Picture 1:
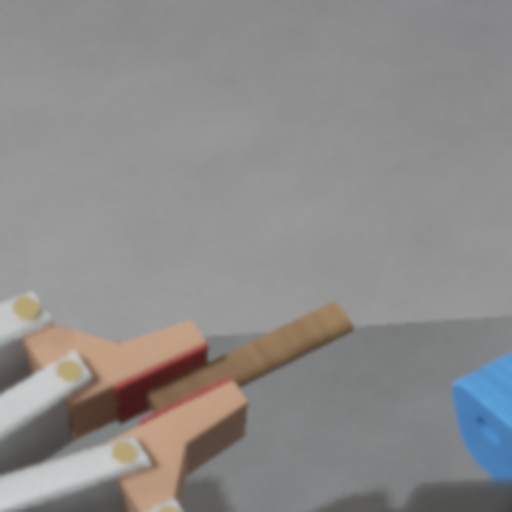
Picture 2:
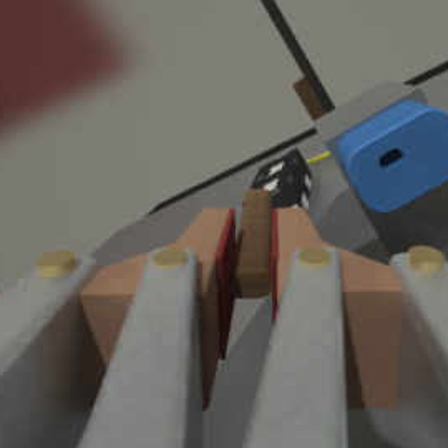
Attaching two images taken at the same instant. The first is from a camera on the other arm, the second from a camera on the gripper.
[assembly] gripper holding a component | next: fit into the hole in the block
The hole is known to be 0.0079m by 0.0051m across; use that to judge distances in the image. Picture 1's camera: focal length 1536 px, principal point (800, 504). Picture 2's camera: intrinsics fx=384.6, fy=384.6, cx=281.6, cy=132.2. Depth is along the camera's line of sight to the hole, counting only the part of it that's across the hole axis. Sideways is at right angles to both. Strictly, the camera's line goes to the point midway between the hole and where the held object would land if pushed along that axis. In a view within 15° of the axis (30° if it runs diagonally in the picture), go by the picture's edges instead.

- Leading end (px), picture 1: (343, 316)
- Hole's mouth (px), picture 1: (488, 431)
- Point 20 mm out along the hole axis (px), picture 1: (405, 476)
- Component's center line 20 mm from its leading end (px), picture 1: (259, 358)
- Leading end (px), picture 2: (258, 197)
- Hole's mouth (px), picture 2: (391, 159)
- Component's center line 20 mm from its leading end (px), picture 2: (255, 227)
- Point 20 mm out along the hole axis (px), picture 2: (415, 180)
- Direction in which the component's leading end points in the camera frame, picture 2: [-0.03, -0.18, 0.98]
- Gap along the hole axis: 8 mm
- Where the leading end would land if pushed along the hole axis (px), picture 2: (259, 187)
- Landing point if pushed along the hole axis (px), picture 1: (377, 300)
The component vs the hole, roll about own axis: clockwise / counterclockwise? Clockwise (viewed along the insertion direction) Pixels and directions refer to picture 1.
Clockwise
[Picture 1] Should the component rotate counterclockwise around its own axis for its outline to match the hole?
Yes
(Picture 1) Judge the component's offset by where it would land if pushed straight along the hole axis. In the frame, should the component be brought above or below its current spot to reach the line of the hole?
Below
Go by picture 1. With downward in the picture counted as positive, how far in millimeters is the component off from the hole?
-35 mm
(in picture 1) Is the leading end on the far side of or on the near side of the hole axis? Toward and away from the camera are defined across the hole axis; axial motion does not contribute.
Far side
